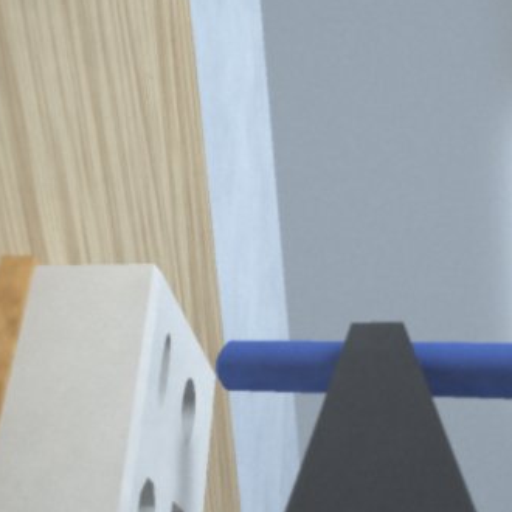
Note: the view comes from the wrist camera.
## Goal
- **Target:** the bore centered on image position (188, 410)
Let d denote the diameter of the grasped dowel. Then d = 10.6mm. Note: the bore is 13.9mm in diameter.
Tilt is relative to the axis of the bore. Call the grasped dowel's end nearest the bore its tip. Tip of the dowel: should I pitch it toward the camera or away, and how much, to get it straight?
Toward, 20°

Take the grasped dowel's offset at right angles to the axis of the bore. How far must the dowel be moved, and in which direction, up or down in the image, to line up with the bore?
9 mm down

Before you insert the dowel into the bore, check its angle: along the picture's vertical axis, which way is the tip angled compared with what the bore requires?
Up

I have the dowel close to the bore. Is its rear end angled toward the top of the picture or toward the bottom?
Bottom

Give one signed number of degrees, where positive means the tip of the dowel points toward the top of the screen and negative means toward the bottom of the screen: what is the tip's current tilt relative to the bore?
3

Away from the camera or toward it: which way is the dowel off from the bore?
toward

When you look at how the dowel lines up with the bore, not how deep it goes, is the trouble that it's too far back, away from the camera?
No

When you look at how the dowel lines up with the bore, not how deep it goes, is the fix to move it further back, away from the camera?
Yes
